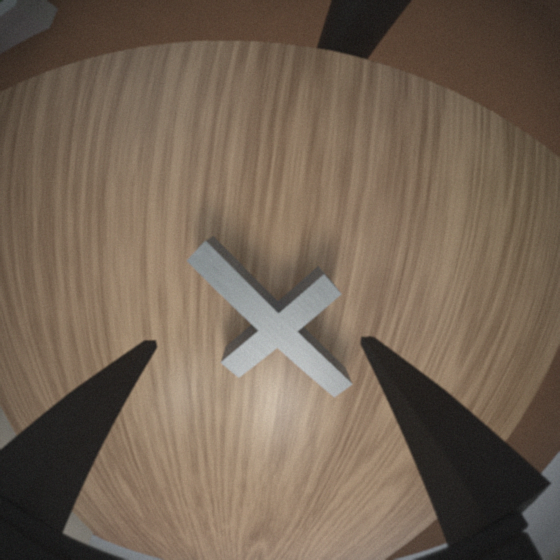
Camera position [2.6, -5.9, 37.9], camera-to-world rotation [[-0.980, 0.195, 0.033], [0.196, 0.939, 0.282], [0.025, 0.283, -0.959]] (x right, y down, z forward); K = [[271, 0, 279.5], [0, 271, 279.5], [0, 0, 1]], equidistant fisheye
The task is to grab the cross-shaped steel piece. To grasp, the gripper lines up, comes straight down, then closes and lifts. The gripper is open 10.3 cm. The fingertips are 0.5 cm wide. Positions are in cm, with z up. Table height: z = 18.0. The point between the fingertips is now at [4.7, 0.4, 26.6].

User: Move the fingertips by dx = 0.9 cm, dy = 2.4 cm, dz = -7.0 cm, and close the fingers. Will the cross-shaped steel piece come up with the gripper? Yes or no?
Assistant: Yes

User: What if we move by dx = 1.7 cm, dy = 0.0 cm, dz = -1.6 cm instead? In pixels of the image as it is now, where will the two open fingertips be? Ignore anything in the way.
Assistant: [142, 333] and [321, 333]

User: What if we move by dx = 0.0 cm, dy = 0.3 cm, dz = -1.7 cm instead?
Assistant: [169, 333] and [352, 330]

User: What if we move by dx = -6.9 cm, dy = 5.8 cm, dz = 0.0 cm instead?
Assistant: [307, 409] and [459, 386]

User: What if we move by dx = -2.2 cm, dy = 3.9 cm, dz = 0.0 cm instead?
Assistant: [217, 397] and [398, 386]

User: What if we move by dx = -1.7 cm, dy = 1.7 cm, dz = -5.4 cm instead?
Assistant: [215, 323] and [362, 319]

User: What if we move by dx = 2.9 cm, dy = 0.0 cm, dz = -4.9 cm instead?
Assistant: [148, 314] and [296, 312]

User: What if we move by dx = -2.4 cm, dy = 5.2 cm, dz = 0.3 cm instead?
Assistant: [228, 417] and [402, 404]

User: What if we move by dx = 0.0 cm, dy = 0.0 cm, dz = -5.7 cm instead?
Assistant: [187, 303] and [336, 299]
